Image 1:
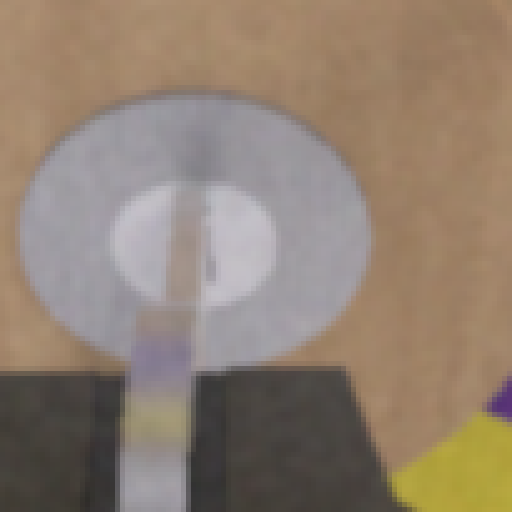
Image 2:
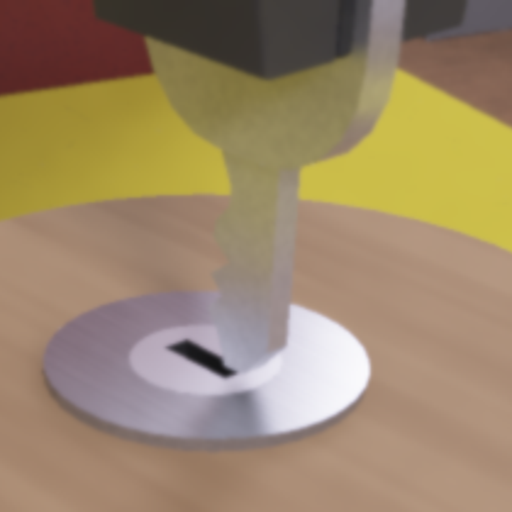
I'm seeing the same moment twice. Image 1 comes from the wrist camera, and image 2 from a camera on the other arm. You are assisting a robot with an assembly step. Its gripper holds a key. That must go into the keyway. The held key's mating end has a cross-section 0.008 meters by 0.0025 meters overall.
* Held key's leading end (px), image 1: (193, 207)
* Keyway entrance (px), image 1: (194, 246)
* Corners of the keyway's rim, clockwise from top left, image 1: (174, 207), (210, 206), (213, 283), (179, 284)
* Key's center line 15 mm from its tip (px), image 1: (184, 335)
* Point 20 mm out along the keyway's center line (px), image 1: (188, 418)
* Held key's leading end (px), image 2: (243, 366)
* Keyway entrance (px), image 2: (205, 359)
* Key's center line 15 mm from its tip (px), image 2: (253, 201)
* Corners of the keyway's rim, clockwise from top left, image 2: (163, 347), (186, 339), (248, 370), (225, 380)
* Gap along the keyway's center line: 1.4 mm
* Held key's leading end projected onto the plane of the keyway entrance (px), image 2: (243, 380)
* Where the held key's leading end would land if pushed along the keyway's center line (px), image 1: (194, 196)
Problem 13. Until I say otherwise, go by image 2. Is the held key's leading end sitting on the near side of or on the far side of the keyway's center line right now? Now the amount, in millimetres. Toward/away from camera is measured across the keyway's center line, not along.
3.9 mm to the near side
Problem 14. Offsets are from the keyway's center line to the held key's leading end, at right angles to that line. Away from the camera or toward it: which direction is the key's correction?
Away from the camera.
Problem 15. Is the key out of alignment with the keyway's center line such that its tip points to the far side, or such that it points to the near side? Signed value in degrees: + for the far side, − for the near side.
-1.4
